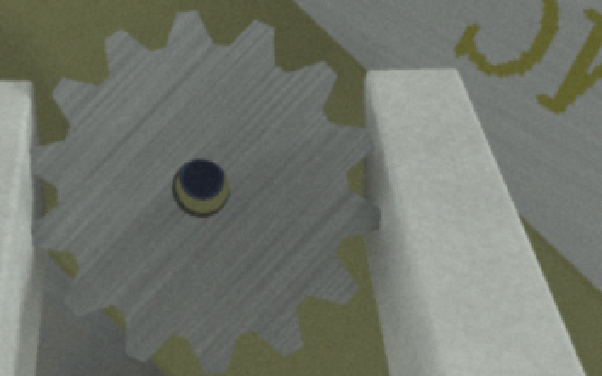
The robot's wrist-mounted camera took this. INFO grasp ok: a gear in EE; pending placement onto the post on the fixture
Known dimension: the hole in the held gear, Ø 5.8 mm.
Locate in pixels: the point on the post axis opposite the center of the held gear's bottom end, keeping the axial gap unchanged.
(202, 184)

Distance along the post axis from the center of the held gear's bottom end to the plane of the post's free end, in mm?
Can't tell exactly when looking along the axis: roughly 0 to 12 mm. A side view would settle it.

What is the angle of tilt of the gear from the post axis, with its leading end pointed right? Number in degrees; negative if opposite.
+1

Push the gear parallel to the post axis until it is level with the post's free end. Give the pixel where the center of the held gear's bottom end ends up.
(202, 178)

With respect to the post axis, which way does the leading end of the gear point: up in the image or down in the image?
down

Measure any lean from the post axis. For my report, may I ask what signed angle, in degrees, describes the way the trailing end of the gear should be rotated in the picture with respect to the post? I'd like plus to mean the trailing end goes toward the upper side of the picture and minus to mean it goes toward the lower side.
-3°

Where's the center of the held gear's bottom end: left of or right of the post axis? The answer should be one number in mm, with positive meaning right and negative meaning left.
0

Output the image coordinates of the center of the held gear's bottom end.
(202, 185)

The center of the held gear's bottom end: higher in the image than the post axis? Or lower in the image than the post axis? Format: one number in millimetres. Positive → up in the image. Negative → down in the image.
0

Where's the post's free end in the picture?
(202, 177)

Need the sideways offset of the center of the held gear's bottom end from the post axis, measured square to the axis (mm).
0 mm
